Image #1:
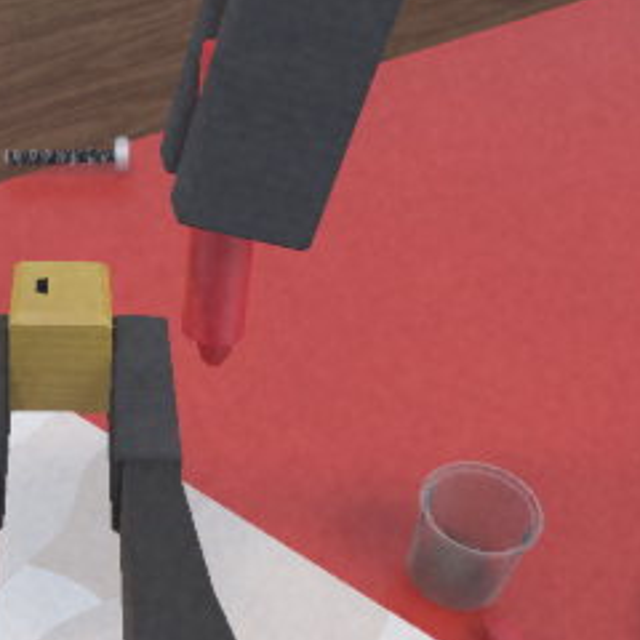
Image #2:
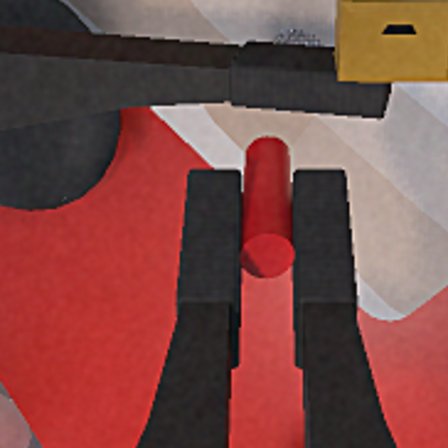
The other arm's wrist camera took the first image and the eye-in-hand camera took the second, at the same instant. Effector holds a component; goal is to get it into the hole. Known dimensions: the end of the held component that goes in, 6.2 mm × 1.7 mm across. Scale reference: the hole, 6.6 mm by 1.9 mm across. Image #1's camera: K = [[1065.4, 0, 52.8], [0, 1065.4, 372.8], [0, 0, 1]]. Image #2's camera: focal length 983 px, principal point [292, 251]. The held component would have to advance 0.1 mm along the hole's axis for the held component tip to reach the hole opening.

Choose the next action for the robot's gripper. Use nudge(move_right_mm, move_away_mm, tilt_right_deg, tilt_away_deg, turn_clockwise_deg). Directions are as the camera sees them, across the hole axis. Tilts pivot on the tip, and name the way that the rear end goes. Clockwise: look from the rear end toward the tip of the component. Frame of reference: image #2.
nudge(27.1, -18.2, 0, 0, 31)
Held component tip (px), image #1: [209, 362]
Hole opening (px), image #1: [41, 285]
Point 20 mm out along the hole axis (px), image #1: [42, 157]
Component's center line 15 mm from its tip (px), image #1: [219, 257]
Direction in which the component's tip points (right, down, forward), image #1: [-0.01, 0.87, 0.49]
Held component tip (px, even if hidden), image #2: [267, 145]
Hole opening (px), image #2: [399, 29]
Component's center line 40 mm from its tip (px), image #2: [267, 254]
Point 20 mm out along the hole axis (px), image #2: [414, 69]
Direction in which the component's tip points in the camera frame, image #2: [-0.02, -0.51, 0.86]
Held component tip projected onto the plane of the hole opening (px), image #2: [267, 145]
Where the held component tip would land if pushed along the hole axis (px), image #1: [209, 363]
